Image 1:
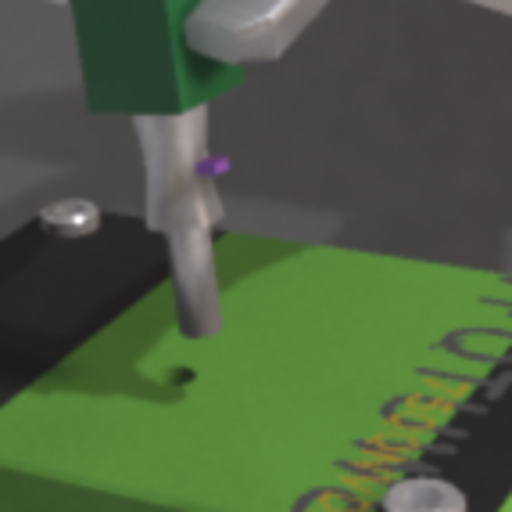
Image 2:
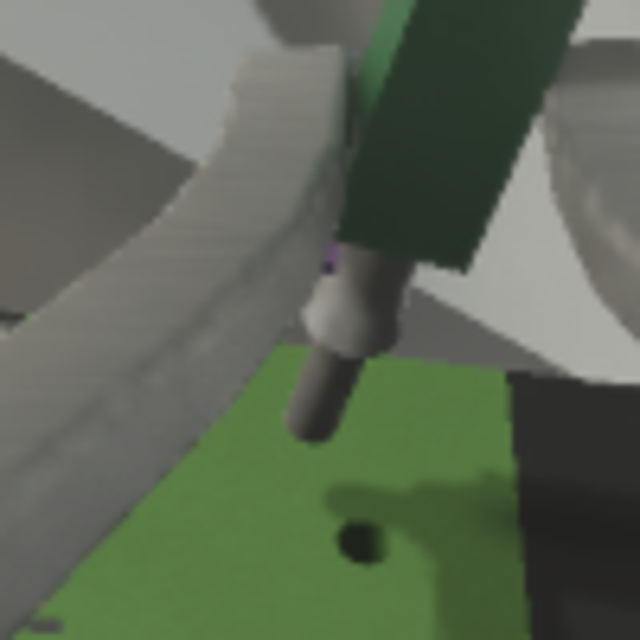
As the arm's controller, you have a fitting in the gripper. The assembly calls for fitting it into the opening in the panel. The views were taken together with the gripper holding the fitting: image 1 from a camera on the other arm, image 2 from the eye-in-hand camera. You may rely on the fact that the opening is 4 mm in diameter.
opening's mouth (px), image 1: [174, 375]
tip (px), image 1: [201, 330]
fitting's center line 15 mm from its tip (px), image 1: [176, 162]
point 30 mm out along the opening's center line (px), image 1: [156, 54]
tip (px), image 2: [309, 424]
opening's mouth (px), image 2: [364, 542]
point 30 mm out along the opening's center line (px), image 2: [448, 205]
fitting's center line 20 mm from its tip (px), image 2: [396, 210]
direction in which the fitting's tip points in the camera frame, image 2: [-0.31, 0.79, 0.54]
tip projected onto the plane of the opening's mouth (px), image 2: [294, 495]
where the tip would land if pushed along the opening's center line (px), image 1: [204, 403]

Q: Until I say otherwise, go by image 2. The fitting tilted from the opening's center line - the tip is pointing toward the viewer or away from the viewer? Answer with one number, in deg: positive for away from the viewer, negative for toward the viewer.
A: 1

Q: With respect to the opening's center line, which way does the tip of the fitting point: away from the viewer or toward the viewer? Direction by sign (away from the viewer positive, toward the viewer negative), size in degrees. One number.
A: 1

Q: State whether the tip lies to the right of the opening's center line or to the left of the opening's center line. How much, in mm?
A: 5.5 mm left

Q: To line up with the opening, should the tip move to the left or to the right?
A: right

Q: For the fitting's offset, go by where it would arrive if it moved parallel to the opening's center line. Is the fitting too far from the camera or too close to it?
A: Too far from the camera, by 2.7 mm.

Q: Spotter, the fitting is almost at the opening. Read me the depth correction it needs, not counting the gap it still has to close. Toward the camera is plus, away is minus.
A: +2.7 mm

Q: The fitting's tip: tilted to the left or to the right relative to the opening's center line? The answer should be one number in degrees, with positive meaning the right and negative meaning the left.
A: -7
